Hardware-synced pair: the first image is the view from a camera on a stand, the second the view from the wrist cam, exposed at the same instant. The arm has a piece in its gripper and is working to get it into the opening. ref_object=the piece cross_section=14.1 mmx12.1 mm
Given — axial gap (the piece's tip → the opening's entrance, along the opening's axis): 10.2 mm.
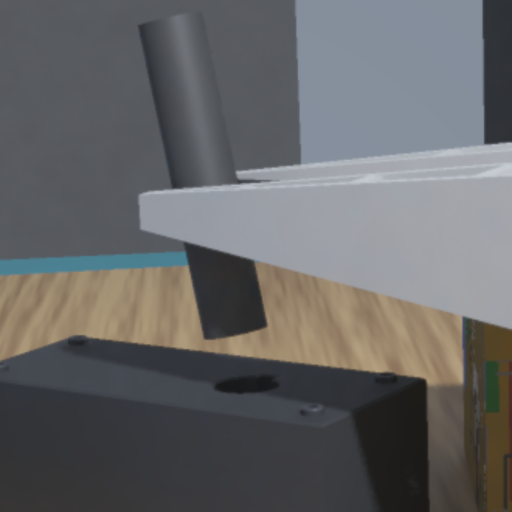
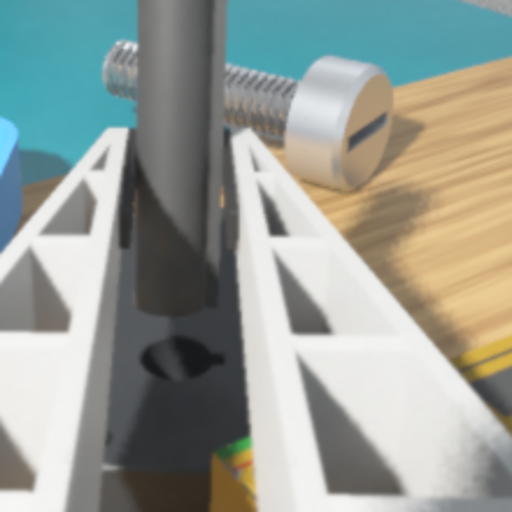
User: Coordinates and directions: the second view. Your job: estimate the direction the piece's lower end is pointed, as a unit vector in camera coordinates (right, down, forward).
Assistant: [-0.02, 0.97, 0.23]

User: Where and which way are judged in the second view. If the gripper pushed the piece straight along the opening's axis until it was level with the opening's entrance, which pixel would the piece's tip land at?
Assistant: (169, 353)

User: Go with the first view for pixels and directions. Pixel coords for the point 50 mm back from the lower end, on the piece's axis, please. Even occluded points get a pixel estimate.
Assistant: (179, 64)

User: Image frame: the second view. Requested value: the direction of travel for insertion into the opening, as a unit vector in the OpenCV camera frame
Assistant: [0.00, 0.91, 0.42]

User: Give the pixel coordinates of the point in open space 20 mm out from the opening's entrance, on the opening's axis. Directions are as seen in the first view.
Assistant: (241, 279)

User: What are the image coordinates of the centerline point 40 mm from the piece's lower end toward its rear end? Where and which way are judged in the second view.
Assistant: (174, 68)

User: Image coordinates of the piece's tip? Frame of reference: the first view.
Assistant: (235, 332)

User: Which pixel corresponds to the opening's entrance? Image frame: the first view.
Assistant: (246, 384)

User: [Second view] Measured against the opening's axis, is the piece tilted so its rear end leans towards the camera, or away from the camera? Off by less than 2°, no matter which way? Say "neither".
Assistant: Away

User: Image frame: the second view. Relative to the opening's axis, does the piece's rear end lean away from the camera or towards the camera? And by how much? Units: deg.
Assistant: Away, 11°

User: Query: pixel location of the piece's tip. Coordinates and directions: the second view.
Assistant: (170, 303)

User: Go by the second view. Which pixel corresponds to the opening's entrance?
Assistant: (177, 356)

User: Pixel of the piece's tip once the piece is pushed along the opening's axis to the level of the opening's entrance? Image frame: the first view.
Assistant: (238, 385)

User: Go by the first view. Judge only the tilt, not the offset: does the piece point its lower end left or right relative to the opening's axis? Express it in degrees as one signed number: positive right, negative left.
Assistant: 9

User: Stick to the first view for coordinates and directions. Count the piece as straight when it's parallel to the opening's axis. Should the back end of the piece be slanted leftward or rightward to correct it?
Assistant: It should be slanted rightward.
